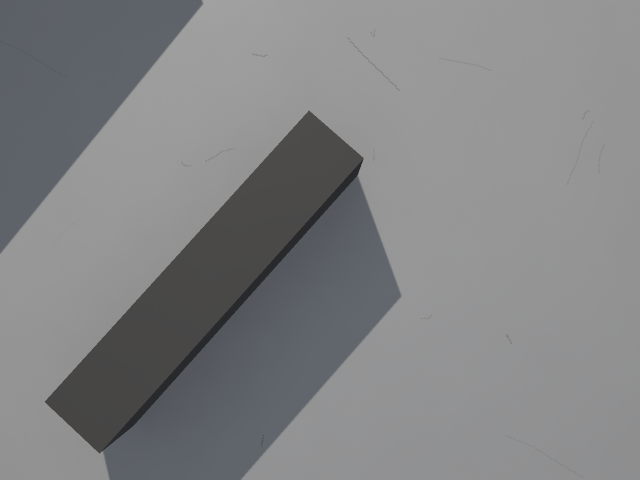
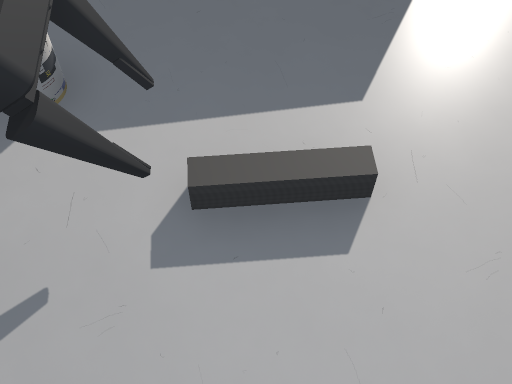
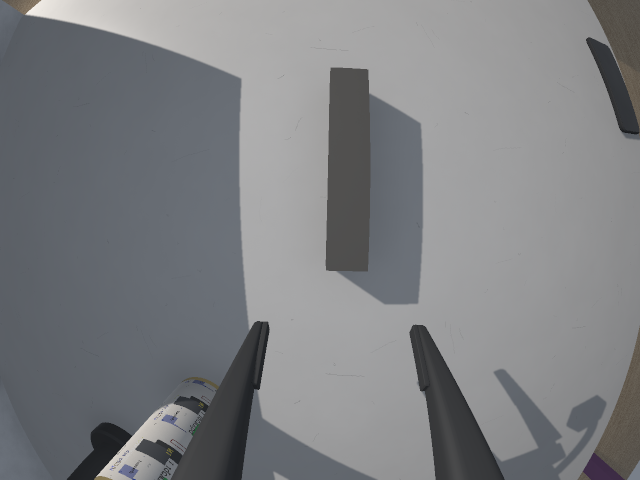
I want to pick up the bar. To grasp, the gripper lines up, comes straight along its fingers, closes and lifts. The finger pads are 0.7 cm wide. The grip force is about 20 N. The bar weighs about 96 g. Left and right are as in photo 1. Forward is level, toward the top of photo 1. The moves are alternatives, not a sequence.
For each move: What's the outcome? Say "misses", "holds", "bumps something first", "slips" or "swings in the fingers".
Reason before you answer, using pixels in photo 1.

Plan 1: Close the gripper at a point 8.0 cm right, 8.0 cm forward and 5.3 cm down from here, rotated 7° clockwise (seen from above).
Open fingertips: [201, 158] and [320, 297]
Their height above the table: 2.3 cm
Way in: clear.
The fingers overlap it by 1.2 cm from their tips.
Width at the pads: 2.6 cm
Once gripped, the pads press on it about 5° from head-on.
Weight: about 96 g
Center of mass: [215, 277]
The pads can hold that.
Answer: holds

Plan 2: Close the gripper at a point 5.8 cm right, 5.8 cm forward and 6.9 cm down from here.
Open fingertips: [147, 228] and [271, 345]
Their height above the table: 0.7 cm
Way in: clear.
The fingers overlap it by 3.1 cm from their tips.
Width at the pads: 2.5 cm
Once gripped, the pads press on it head-on.
Weight: about 96 g
Center of mass: [215, 277]
The pads can hold that.
Answer: holds

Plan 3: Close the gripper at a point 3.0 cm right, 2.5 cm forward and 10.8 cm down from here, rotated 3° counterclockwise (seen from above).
Open fingertips: [112, 310] and [221, 403]
Their height above the table: -3.3 cm
Way in: a finger hits the table at [32, 364].
Answer: bumps something first

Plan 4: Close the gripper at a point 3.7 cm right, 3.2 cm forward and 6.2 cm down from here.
Open fingertips: [82, 298] and [212, 420]
Their height above the table: 1.4 cm
Way in: clear.
The fingers overlap it by 2.3 cm from their tips.
Width at the pads: 2.5 cm
Once gripped, the pads press on it head-on.
Weight: about 96 g
Center of mass: [215, 277]
The pads can hold that.
Answer: holds

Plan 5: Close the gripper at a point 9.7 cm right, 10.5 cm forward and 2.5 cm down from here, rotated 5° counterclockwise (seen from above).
Open fingertips: [221, 75] and [391, 205]
Their height above the table: 5.0 cm
Way in: clear.
Between the pads: nothing. They close 2.2 cm short of it.
Answer: misses
